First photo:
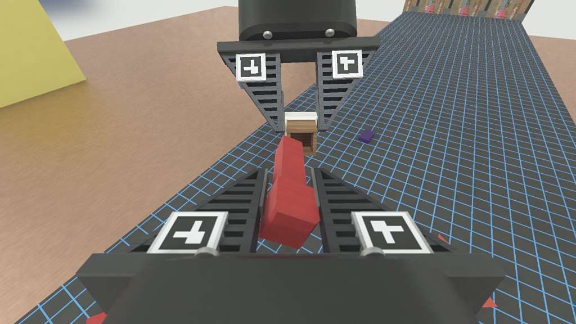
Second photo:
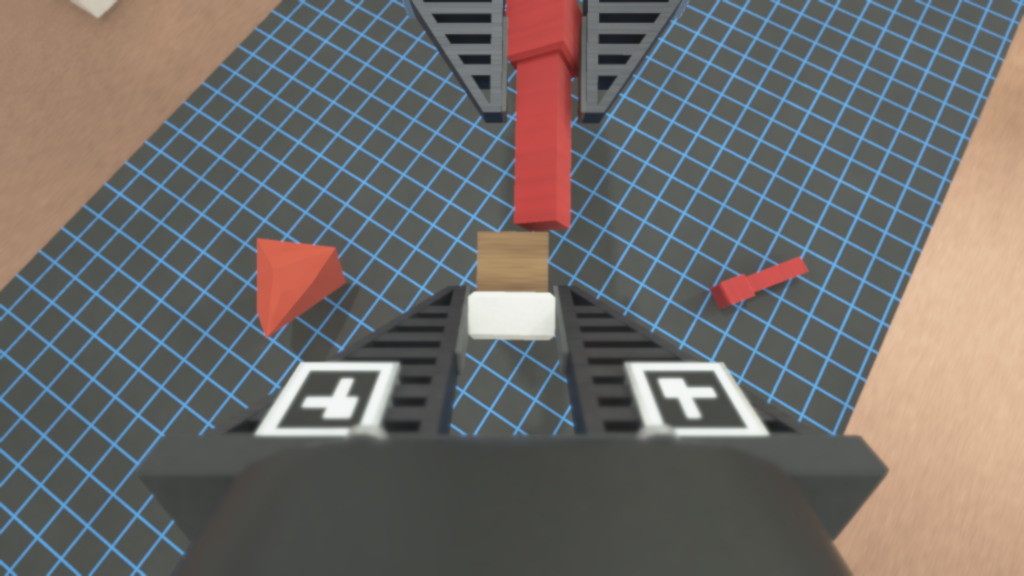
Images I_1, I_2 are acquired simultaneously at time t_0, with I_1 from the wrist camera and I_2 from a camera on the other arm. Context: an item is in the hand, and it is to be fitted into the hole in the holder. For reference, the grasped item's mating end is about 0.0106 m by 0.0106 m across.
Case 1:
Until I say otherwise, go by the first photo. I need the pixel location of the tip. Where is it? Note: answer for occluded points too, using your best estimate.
(288, 146)
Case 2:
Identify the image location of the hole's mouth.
(301, 142)
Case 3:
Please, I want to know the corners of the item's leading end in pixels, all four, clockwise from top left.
(283, 134), (302, 142), (293, 158), (275, 151)
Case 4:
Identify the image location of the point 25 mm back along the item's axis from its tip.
(288, 173)
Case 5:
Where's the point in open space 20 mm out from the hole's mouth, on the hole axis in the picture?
(303, 162)
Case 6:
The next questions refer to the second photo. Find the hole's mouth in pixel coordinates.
(513, 238)
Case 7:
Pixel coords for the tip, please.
(542, 226)
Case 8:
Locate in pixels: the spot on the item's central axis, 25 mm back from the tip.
(544, 126)
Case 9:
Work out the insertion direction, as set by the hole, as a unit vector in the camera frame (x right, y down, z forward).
[-0.02, 1.00, -0.06]
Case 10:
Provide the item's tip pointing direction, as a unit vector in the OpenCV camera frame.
[-0.02, 1.00, -0.06]
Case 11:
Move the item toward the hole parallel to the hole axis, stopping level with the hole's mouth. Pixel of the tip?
(542, 238)
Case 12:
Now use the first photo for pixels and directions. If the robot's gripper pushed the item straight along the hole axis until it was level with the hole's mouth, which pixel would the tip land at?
(288, 144)
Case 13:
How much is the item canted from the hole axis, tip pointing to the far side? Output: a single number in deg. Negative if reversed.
0
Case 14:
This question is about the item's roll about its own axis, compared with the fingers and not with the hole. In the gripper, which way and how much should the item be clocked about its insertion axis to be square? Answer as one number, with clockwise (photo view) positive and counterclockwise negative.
-24°
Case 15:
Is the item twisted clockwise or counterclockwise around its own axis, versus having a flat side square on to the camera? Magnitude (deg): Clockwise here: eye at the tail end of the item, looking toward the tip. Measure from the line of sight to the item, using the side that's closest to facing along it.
24° clockwise
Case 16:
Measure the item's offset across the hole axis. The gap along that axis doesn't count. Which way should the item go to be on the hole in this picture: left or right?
right
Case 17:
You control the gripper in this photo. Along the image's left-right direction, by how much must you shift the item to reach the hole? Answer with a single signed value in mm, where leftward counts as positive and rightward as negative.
-7 mm
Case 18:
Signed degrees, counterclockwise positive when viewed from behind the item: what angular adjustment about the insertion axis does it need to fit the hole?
+24
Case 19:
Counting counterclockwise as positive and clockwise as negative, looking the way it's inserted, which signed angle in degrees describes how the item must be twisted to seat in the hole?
24°
